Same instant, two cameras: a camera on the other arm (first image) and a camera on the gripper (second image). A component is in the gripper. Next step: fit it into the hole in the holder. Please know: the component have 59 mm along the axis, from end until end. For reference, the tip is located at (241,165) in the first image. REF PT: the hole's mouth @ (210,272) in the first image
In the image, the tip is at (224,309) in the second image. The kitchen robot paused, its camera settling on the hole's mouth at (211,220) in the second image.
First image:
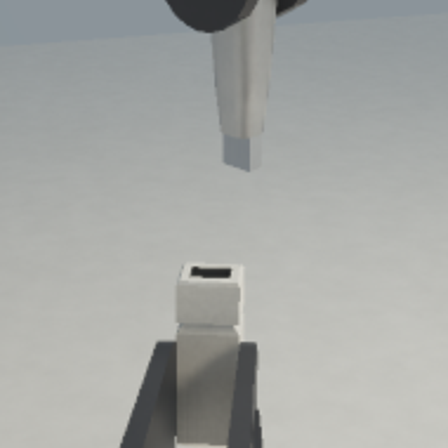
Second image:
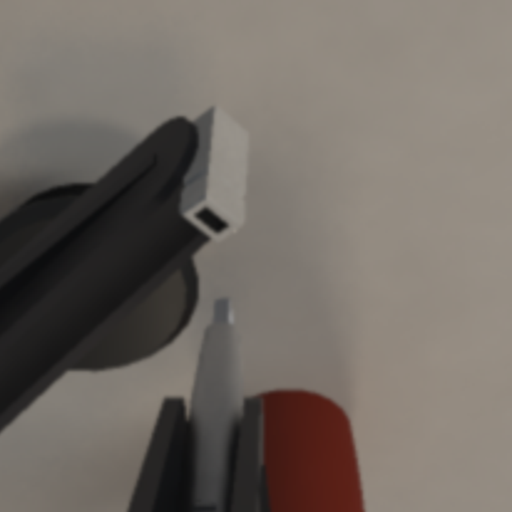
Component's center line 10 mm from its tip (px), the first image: (242,91)
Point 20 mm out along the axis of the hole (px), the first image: (211,127)
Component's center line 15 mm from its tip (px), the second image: (218,397)
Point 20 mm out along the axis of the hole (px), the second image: (202,322)
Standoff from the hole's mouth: 15.0 mm
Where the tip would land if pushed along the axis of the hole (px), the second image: (229,235)
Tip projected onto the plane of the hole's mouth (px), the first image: (241,274)

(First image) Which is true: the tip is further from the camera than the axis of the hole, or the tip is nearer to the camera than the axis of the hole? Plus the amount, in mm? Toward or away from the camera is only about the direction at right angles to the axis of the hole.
Nearer, 0.5 mm

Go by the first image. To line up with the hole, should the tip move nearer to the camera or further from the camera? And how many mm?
Further, 0.5 mm

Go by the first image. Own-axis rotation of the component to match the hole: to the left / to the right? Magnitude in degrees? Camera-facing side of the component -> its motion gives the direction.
Right, 37 deg

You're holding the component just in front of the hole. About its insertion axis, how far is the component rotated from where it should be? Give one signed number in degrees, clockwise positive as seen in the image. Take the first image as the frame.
+37°
